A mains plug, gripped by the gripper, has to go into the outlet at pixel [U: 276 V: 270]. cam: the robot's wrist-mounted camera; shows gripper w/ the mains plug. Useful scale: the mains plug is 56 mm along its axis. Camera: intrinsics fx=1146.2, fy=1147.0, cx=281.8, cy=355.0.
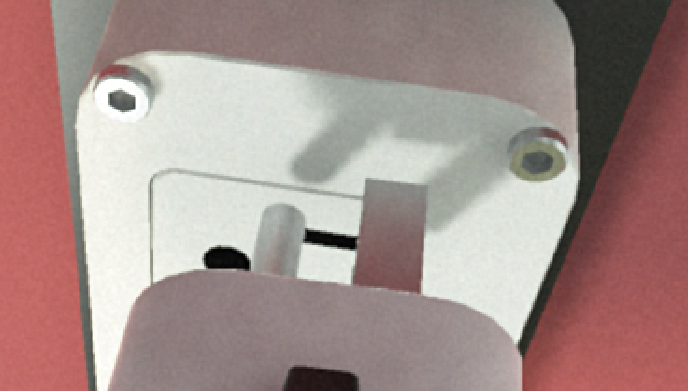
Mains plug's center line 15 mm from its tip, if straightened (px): (324, 334)
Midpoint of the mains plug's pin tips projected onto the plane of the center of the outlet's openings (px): (342, 198)

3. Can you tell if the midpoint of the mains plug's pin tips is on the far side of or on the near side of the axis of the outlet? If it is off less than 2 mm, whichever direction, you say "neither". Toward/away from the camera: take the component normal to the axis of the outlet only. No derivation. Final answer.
Near side

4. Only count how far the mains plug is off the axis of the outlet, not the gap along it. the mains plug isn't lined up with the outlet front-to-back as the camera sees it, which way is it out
forward, toward the camera

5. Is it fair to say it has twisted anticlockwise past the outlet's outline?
Yes

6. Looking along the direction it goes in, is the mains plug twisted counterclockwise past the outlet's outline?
Yes.
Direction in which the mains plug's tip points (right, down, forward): [0.13, -0.76, 0.63]
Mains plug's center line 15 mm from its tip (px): (324, 331)
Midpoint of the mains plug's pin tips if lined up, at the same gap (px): (272, 294)

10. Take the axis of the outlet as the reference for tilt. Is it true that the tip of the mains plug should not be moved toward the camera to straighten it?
No

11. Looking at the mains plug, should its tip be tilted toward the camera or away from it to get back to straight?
toward
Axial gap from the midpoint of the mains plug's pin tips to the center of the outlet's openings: 4 mm
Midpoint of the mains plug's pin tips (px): (339, 223)
